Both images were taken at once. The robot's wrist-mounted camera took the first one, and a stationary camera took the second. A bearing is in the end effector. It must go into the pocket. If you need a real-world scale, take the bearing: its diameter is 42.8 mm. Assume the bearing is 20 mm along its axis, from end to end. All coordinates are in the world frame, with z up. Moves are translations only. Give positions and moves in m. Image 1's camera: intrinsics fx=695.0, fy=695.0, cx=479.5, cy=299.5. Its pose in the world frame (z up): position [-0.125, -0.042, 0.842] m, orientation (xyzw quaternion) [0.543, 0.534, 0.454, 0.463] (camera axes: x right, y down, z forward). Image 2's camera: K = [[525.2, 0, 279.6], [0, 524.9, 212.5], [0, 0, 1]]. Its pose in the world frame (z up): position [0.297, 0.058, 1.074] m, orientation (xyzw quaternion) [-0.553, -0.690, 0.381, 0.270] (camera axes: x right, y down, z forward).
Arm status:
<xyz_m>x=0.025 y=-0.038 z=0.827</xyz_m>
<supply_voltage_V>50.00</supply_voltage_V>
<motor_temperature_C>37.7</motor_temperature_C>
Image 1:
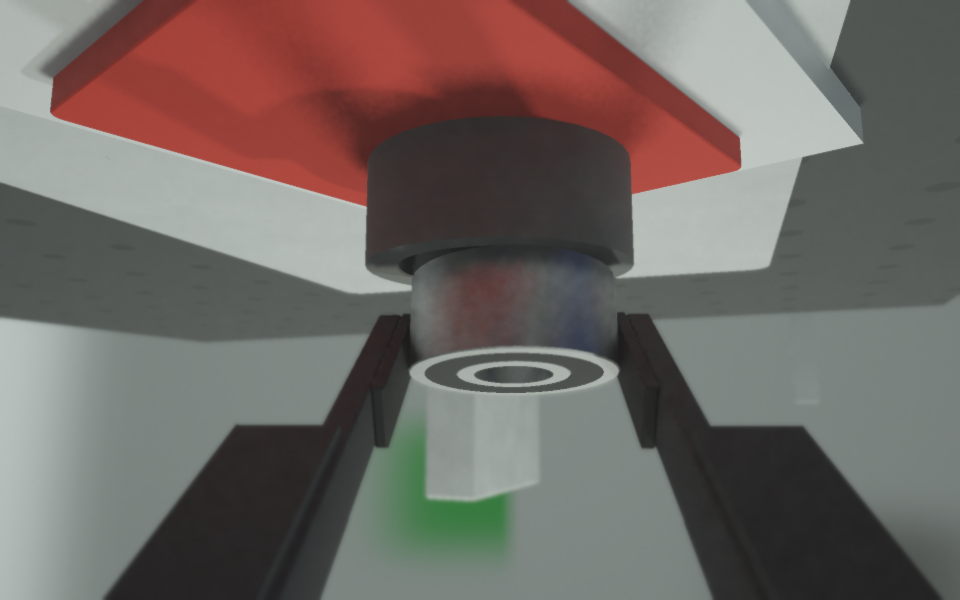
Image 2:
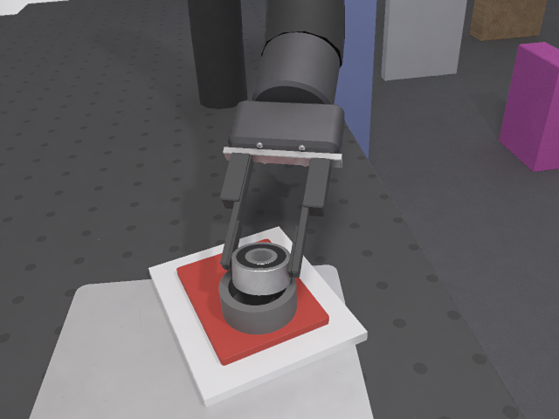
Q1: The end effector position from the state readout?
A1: x=0.025 y=-0.038 z=0.827
